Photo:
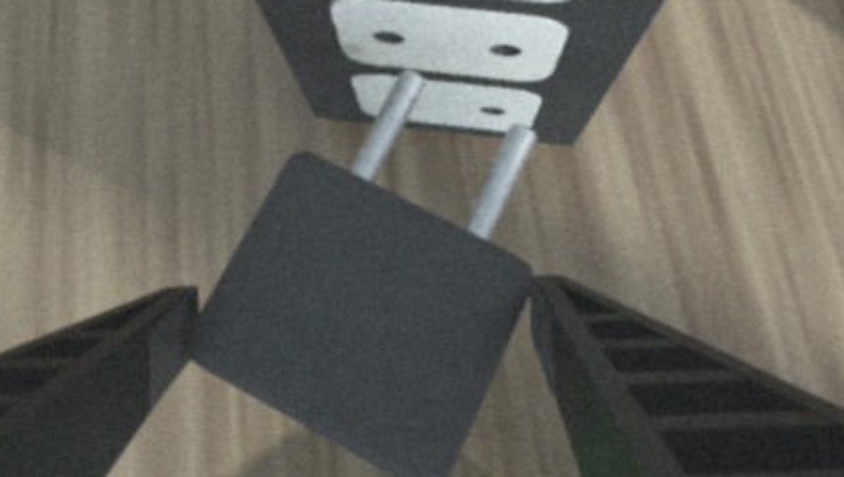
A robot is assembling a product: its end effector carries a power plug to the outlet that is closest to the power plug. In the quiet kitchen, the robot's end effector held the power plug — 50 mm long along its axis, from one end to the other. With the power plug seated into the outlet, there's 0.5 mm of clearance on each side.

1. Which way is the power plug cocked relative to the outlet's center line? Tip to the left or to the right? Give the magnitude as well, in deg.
20° right
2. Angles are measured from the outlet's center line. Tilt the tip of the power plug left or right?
Left
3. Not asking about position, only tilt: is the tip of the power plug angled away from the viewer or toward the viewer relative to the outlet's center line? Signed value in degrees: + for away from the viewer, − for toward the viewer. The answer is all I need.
-2
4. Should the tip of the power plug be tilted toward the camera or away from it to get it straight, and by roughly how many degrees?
Away from the camera, 2°
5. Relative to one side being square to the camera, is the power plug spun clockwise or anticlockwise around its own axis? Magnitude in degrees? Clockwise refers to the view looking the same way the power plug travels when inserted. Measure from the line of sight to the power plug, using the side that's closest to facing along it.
6° anticlockwise
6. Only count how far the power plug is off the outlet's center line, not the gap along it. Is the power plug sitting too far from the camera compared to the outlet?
No
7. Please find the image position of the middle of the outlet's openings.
[447, 44]
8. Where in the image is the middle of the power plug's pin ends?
[469, 101]
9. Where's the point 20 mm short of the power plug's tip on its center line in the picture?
[409, 219]
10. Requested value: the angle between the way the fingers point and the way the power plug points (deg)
74
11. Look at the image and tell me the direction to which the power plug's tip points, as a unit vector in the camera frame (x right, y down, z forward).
[0.44, -0.84, 0.32]
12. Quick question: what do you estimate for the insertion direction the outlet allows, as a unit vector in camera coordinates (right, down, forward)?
[0.11, -0.92, 0.37]
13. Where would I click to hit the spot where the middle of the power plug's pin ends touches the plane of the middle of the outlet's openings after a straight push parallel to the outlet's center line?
[475, 43]
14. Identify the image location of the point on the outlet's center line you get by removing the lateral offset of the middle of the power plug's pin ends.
[440, 102]
